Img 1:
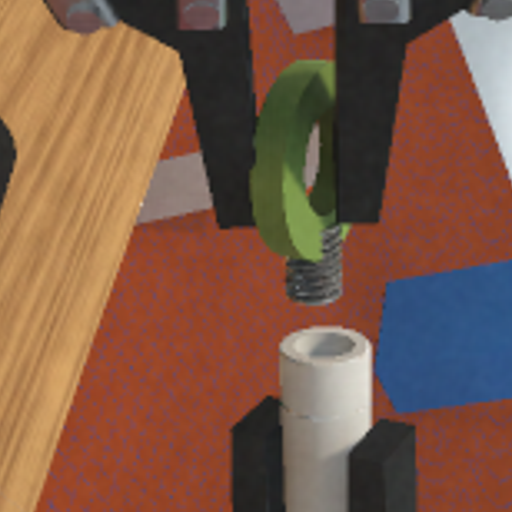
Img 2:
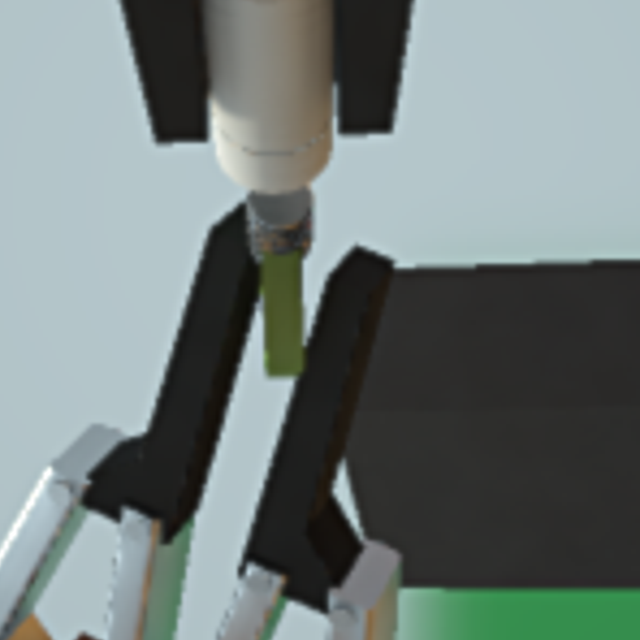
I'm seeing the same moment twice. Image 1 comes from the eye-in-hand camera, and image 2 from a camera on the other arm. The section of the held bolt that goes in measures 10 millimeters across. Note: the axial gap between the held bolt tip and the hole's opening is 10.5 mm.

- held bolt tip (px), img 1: (313, 295)
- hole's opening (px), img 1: (324, 344)
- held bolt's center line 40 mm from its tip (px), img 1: (312, 65)
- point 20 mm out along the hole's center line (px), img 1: (321, 238)
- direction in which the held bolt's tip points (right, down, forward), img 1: [0.01, 0.93, 0.37]
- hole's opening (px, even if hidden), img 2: (274, 144)
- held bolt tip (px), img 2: (280, 198)
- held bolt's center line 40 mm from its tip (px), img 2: (280, 315)
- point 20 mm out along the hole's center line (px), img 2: (277, 214)
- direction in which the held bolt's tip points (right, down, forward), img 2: [0.01, -0.49, -0.87]
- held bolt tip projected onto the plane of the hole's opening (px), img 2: (279, 161)
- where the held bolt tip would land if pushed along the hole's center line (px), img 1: (314, 350)
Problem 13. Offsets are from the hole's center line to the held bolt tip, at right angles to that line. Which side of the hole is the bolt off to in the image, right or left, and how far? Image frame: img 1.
Left, 2 mm
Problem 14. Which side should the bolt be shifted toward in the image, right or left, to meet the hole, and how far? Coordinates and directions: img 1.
Right, 2 mm
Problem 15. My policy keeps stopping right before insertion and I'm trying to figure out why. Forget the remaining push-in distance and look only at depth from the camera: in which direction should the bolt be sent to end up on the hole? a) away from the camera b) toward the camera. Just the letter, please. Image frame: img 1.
a
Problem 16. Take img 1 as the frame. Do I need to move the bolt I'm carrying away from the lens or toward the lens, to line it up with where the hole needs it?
I need to move it away from the lens.
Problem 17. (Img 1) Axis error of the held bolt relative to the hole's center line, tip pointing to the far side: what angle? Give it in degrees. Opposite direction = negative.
0
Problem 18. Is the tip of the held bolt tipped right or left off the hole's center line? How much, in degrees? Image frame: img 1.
left, 1°
